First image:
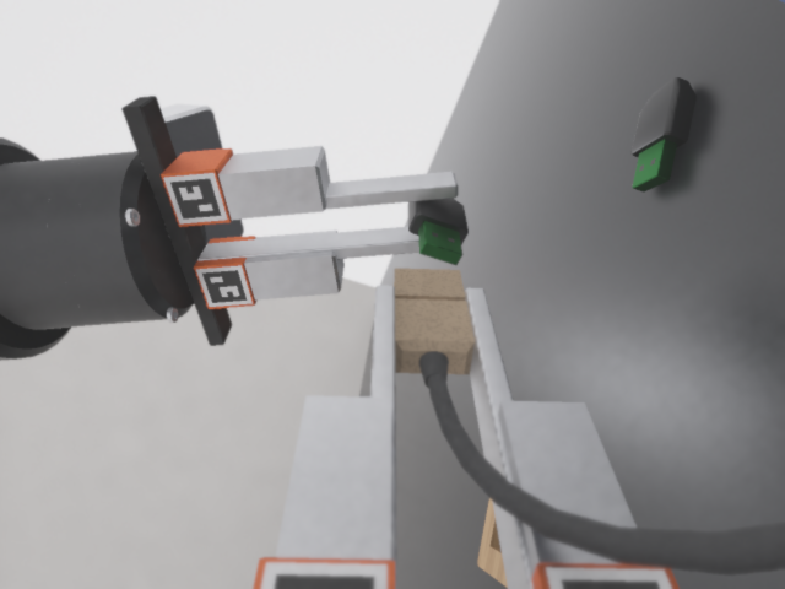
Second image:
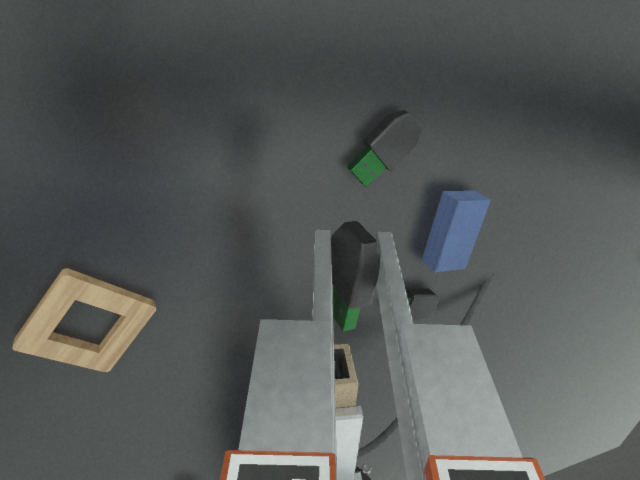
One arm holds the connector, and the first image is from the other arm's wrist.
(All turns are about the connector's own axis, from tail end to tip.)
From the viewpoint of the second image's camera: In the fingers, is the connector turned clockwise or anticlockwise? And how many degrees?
27° anticlockwise
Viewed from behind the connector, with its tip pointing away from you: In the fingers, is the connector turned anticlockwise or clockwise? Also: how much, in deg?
27° anticlockwise
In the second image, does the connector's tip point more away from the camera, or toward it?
away
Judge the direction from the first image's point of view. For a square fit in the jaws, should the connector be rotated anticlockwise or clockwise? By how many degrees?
27° anticlockwise
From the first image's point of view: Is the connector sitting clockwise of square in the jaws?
yes
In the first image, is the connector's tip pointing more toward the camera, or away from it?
toward
